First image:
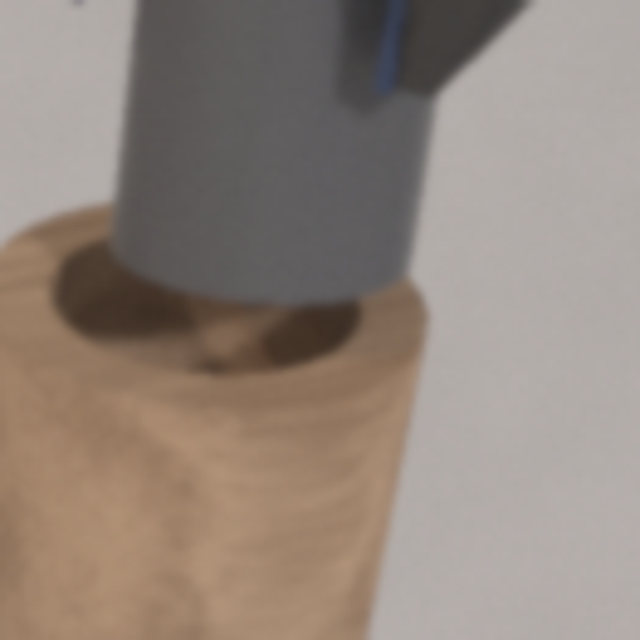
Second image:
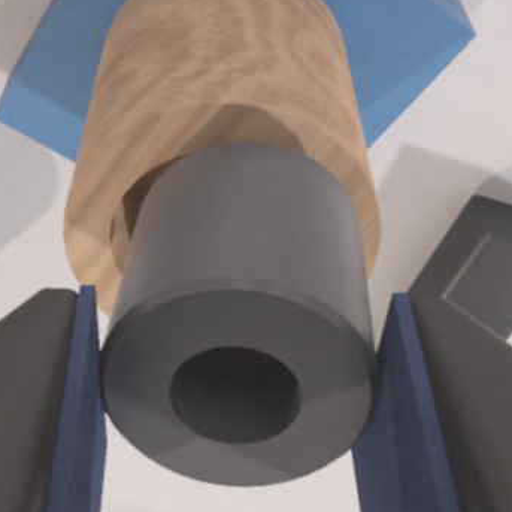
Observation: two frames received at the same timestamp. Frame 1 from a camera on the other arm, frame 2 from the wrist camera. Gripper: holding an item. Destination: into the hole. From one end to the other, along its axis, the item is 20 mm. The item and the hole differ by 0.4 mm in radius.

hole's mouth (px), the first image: (204, 299)
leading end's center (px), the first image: (259, 249)
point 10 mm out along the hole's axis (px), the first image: (226, 153)
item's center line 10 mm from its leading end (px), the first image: (280, 94)
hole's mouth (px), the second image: (220, 244)
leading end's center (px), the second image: (247, 243)
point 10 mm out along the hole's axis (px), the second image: (219, 318)
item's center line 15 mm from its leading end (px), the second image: (238, 352)
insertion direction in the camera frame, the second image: [0.04, -0.68, 0.73]
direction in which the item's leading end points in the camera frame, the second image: [0.10, -0.60, 0.79]
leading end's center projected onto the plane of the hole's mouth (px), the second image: (247, 223)
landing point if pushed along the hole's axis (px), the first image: (252, 293)
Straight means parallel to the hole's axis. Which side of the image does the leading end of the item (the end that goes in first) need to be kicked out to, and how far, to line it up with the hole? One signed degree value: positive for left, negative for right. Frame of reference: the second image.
3°
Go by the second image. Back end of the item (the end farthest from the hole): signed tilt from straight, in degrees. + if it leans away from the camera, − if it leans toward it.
-6°
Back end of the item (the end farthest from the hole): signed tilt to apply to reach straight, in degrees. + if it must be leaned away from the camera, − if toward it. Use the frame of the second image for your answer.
6°
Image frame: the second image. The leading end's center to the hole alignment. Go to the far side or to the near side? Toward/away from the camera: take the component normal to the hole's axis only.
far side
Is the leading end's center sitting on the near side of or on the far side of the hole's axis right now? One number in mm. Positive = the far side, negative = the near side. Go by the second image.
-2.5
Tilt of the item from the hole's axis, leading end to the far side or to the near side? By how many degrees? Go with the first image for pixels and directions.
near side, 7°
